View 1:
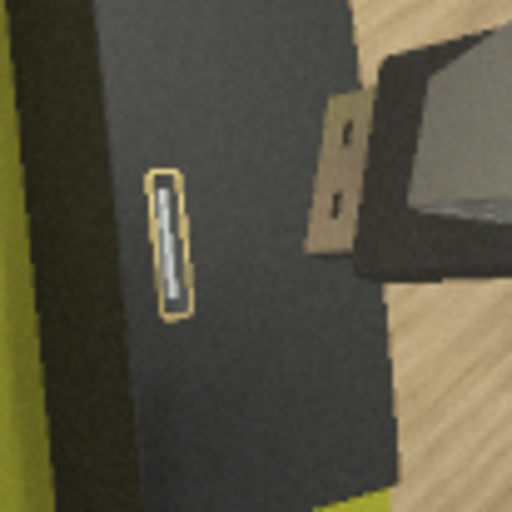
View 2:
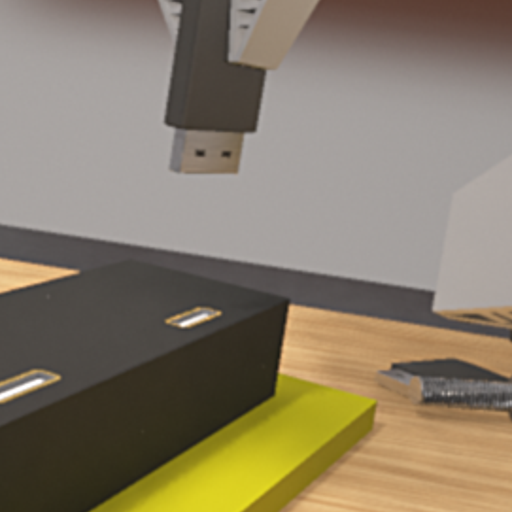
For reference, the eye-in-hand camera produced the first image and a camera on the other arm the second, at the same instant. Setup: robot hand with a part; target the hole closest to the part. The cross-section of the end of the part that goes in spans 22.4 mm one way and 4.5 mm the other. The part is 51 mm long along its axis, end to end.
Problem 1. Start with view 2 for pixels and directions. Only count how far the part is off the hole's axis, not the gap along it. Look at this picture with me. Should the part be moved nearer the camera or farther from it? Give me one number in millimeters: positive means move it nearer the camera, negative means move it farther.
-6 mm
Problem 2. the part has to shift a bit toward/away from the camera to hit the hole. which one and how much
away, 6 mm
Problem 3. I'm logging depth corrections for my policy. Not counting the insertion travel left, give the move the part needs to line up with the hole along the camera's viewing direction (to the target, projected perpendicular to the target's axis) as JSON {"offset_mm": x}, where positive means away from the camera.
{"offset_mm": 6}
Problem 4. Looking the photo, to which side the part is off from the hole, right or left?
Left
